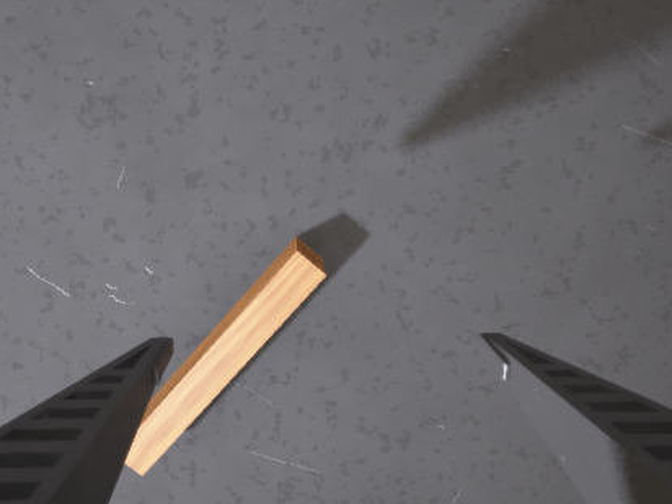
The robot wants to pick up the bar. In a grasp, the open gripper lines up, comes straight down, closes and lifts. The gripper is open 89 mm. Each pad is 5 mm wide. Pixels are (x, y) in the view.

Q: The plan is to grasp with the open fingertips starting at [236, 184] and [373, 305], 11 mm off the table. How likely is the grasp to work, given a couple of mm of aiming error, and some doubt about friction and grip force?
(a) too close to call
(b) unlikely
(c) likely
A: a
